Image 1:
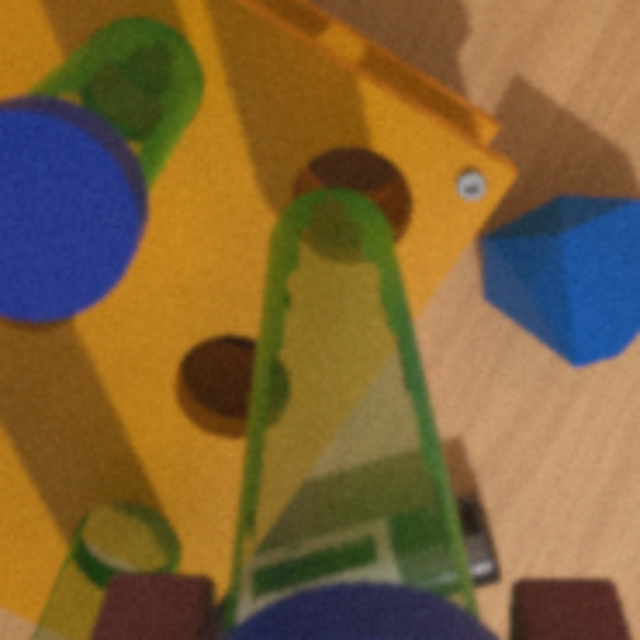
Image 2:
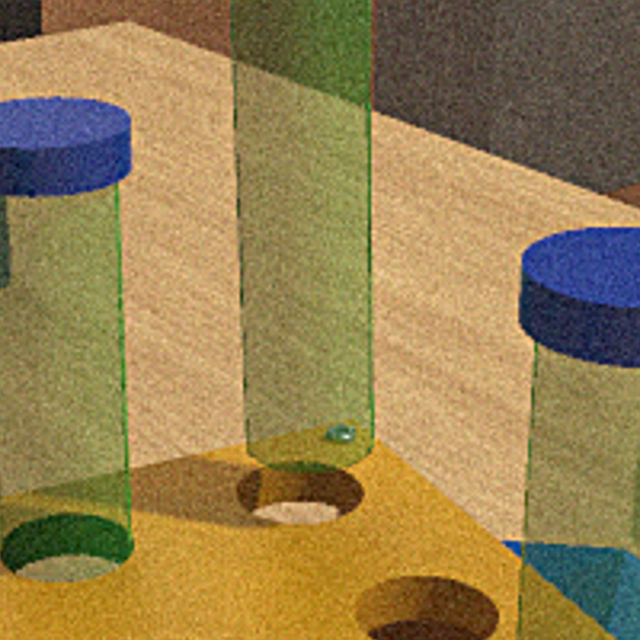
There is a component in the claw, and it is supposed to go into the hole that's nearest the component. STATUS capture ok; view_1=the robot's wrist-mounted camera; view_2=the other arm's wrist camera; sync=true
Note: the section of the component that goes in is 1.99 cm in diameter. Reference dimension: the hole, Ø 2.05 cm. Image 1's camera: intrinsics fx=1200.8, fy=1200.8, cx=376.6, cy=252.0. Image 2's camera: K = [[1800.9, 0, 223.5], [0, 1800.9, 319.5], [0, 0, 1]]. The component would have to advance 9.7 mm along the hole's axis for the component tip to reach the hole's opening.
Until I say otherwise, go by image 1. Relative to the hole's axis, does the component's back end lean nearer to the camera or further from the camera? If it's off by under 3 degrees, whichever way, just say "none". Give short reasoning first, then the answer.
Tip at [331, 246]
50 mm back along its center line: [338, 368]
If it were straight, that would be at [318, 392]
The difference has a component of 24.5 px nearer to the camera
At about 7.5 px/mm, that's 24.5 / 7.5 = 3.3 mm
Its back end leans asin(3.3 / 50) = 4° that way, so its tip points further from the camera
Final answer: nearer
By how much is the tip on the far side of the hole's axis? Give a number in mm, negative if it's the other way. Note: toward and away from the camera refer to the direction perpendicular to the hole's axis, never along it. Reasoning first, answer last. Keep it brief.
Image 1: tip at [331, 246], hole at [351, 206]
Image 2: tip at [309, 450], hole at [299, 491]
Let g be the gap along the axis, d the offset away from image 1's camera, and s the offset to the right in image 1
s ≈ -2.6 mm
In image 1 it looks 6.6 mm out along the axis: 0.32 g + 0.95 d + 0.02 s = 6.6
In image 2 it looks 6.4 mm out along the axis: 0.88 g - 0.28 d + 0.39 s = 6.4
Solving: g = 9.6 mm, d = 3.8 mm
Final answer: 3.8
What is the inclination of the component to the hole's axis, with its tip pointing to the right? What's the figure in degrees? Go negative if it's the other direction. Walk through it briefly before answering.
Tip at [331, 246]
50 mm back along its center line: [338, 368]
If it were straight, that would be at [318, 392]
The difference has a component of 18.2 px to the right
At about 8.37 px/mm, that's 18.2 / 8.37 = 2.2 mm
Its back end leans asin(2.2 / 50) = 3° that way, so its tip points to the left
Final answer: -3
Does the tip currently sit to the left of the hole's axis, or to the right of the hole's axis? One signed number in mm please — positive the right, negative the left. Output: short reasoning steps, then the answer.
Tip at [331, 246], hole at [351, 206]
Gap along the axis ≈ 9.7 mm
Pushed straight in, it lands at [333, 226]
Its miss has a component of 16.0 px to the left
Scale that way ≈ 6.03 px/mm
Offset = 16.0 / 6.03 = 2.7 mm
Final answer: -2.7
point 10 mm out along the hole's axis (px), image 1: [350, 226]
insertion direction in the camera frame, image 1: [0.00, -0.35, 0.94]
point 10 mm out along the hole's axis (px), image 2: [300, 435]
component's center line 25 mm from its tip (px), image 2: [306, 297]
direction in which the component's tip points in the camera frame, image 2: [0.04, 0.94, 0.33]
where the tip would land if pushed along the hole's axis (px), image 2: [309, 505]
